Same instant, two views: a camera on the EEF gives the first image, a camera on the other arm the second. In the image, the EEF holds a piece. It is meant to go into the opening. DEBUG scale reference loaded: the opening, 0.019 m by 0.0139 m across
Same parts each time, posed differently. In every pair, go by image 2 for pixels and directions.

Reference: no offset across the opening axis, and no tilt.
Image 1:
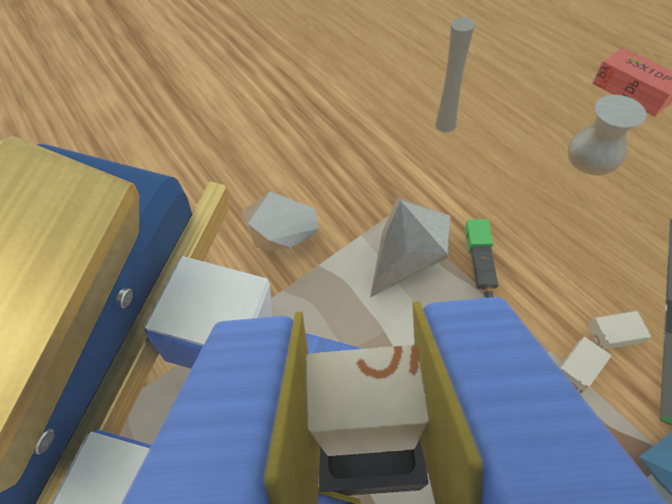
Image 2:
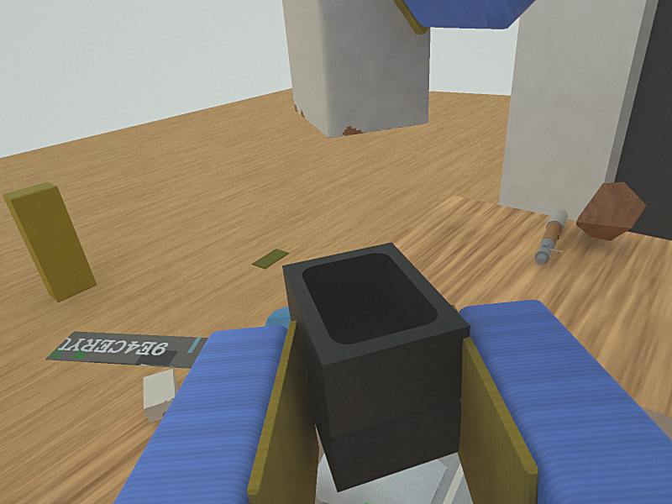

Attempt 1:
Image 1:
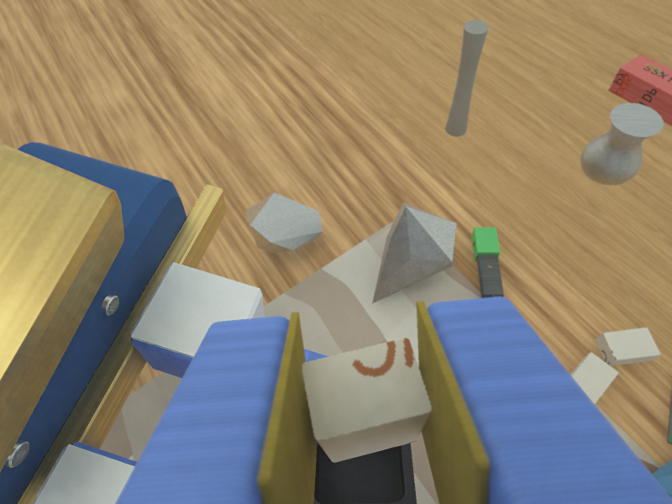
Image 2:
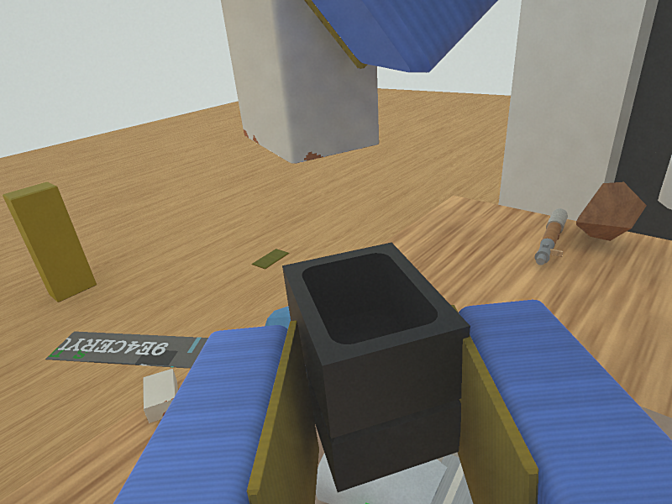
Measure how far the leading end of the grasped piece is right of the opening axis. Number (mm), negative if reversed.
-5.6
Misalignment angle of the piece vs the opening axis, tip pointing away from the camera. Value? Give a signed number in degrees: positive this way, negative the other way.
0
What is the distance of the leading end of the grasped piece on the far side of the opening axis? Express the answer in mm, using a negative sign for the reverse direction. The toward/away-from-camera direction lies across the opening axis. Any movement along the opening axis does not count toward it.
1.4
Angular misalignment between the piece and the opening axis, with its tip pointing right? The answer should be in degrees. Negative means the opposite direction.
0
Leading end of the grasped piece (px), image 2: (306, 139)
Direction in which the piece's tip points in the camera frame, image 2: [0.07, 0.87, 0.49]

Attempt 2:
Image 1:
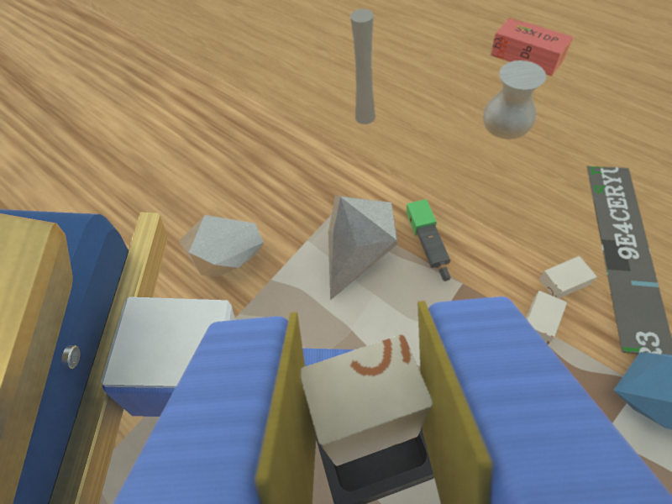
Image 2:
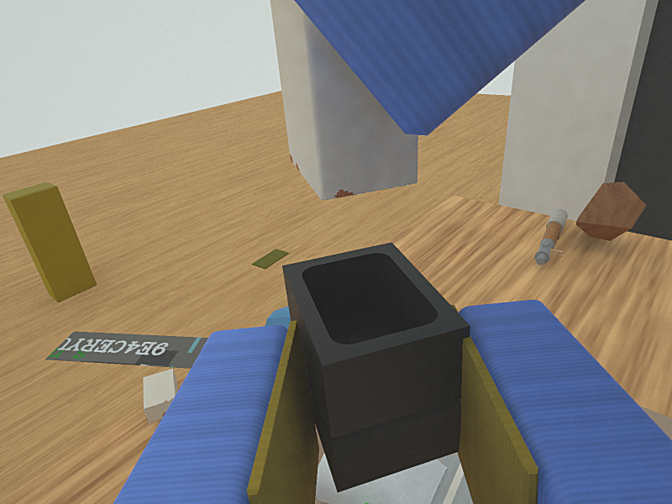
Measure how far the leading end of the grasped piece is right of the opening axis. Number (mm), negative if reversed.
-1.1
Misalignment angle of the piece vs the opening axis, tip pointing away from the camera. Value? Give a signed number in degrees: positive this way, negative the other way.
0
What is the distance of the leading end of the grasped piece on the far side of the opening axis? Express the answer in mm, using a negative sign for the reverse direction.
-1.2
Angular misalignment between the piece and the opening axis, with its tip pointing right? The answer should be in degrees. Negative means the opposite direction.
0
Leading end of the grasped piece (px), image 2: (347, 169)
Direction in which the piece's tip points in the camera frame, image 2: [0.08, 0.87, 0.48]

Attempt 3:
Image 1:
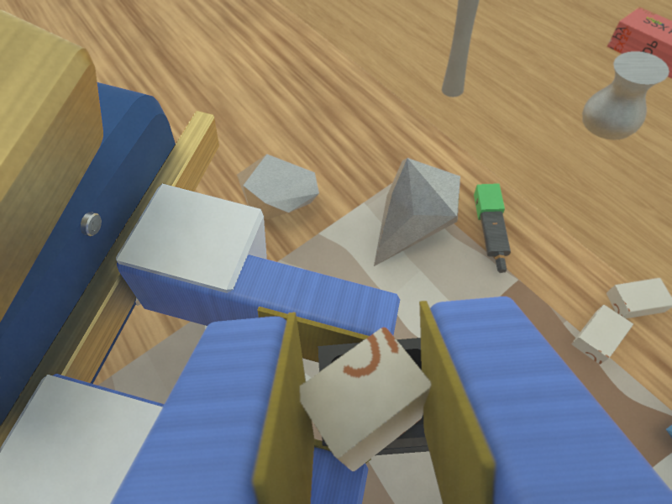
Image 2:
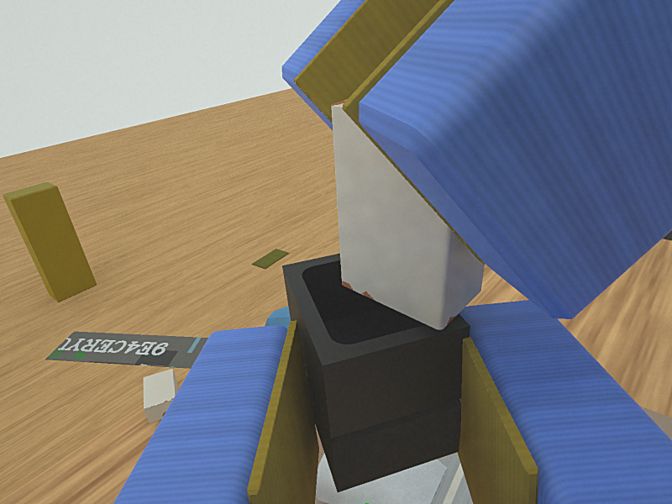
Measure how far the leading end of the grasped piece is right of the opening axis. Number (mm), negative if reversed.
6.1
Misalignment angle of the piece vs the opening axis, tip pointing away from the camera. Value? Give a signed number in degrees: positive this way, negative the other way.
2
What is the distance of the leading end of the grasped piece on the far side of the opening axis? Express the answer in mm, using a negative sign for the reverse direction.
-0.4
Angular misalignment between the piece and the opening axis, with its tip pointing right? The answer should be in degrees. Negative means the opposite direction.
-1
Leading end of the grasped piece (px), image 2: (409, 287)
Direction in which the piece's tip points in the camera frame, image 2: [0.06, 0.86, 0.52]

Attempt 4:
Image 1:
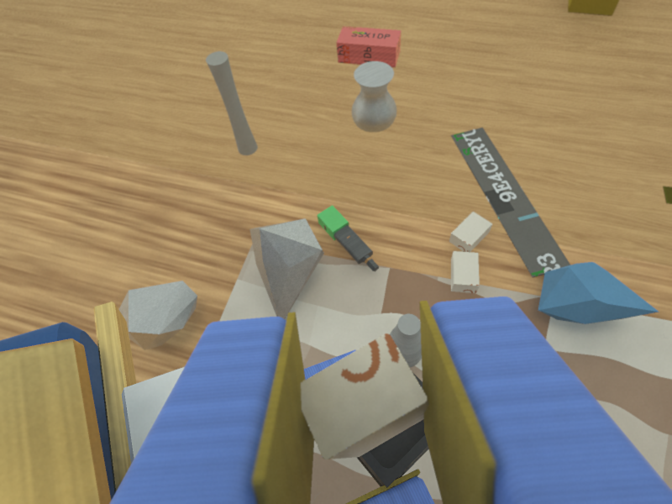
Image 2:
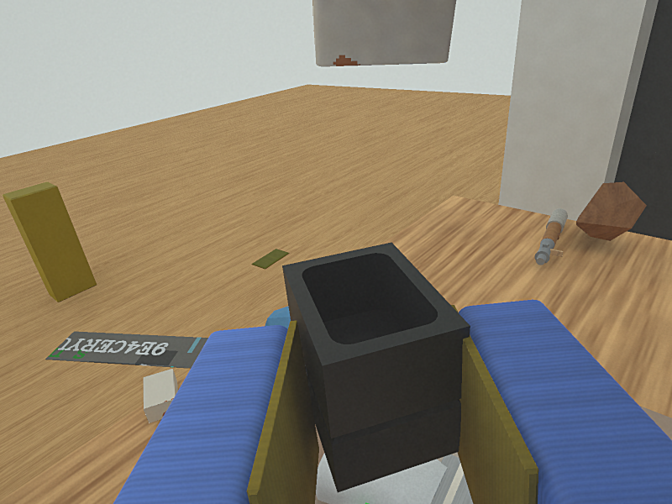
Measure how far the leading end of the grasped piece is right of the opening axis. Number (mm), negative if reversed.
2.0
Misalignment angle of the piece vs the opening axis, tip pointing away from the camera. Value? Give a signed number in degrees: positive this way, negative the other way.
10
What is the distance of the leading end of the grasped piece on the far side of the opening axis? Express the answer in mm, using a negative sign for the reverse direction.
-5.3
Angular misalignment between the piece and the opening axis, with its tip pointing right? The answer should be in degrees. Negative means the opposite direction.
-4
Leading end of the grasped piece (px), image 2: (371, 39)
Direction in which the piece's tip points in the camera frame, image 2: [0.01, 0.77, 0.63]

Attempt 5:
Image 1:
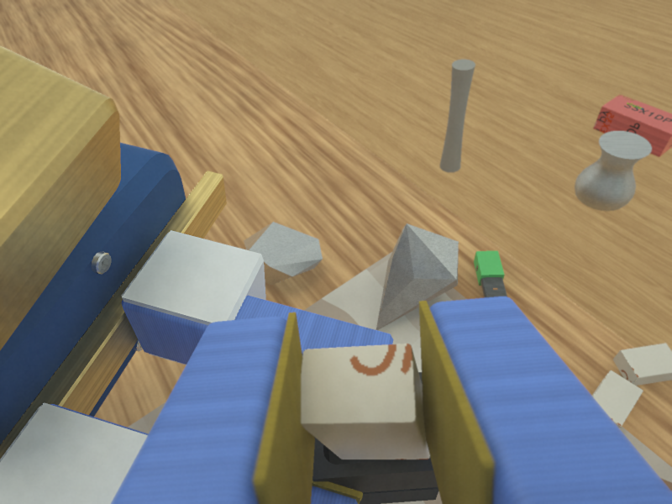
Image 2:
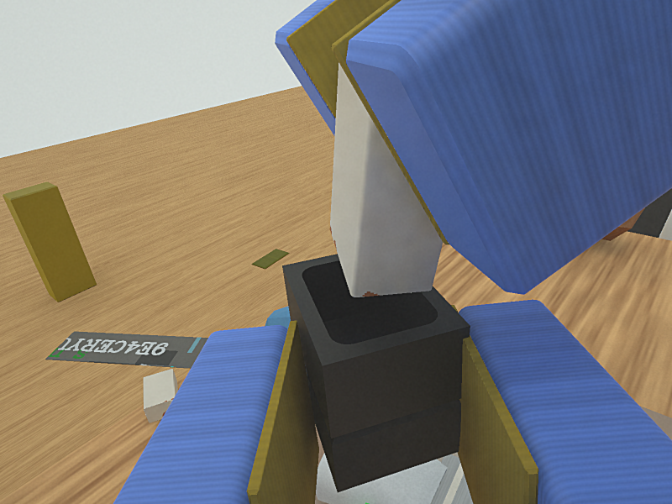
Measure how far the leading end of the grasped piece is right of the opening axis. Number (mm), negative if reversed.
1.9
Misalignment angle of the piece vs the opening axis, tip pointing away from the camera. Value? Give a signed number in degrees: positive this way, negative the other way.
7
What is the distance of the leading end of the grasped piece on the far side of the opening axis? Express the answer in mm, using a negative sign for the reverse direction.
2.3
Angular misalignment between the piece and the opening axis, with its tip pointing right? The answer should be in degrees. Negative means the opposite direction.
-8
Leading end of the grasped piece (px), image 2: (376, 256)
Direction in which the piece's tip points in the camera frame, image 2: [-0.05, 0.80, 0.60]
